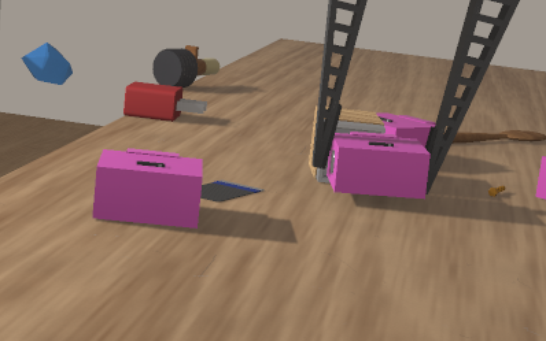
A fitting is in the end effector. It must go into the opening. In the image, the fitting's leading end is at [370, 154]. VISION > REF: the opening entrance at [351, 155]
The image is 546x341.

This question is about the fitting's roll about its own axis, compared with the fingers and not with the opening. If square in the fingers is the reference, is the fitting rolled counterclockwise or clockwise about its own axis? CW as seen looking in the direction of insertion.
Counterclockwise
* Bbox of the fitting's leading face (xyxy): [346, 131, 393, 177]
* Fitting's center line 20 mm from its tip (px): [374, 162]
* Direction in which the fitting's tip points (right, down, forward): [-0.03, -0.23, 0.97]
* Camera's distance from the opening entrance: 69.0 cm
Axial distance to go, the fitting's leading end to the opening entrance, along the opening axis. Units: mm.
Hard to tell when looking along the axis: probably 0 to 20 mm. A side view would help.
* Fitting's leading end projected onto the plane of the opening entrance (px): [369, 154]
